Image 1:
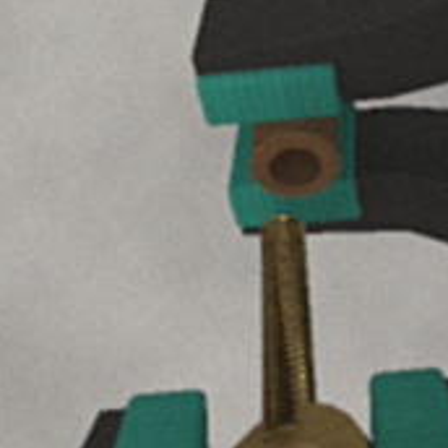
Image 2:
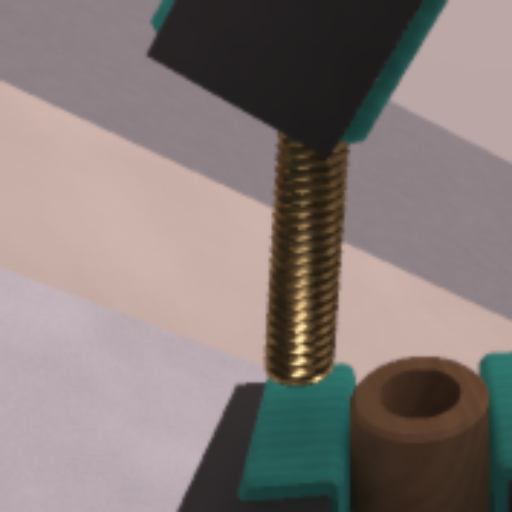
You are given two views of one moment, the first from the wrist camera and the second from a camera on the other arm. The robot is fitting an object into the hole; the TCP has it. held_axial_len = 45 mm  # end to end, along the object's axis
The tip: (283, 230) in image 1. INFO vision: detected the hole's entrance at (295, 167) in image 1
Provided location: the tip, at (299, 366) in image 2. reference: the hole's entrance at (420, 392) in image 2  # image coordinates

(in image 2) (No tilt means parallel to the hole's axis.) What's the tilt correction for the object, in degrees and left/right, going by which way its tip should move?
4° right

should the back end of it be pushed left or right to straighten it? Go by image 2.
left

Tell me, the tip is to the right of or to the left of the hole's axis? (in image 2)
left

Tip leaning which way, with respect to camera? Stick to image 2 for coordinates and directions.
Away from the camera.

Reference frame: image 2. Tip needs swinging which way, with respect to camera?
Toward the camera.

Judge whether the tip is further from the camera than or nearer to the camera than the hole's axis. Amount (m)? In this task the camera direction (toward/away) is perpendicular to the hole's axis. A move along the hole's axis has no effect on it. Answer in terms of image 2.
further, 0.0037 m

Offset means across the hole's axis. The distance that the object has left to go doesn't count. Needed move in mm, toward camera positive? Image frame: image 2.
3.7 mm
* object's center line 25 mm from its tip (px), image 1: (289, 403)
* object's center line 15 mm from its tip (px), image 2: (309, 198)
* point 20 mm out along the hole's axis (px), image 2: (419, 157)
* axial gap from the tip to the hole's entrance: 0.0009 m
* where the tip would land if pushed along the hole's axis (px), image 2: (299, 376)
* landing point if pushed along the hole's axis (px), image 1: (283, 225)

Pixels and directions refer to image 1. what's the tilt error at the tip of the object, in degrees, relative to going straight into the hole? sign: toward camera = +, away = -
-5°

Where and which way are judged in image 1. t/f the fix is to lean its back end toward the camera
false

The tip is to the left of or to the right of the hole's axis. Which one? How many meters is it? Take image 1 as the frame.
left, 0.0014 m

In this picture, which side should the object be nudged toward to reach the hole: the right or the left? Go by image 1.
It should be nudged toward the right.
